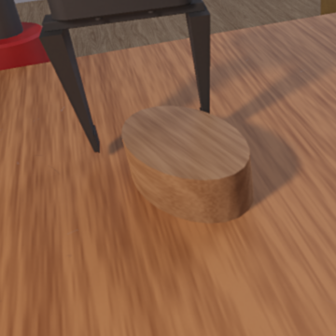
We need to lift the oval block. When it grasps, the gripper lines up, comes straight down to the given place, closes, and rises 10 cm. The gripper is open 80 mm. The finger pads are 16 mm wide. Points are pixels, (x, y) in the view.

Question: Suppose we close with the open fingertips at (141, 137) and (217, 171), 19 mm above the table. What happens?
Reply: A finger hits the oval block on the way in.
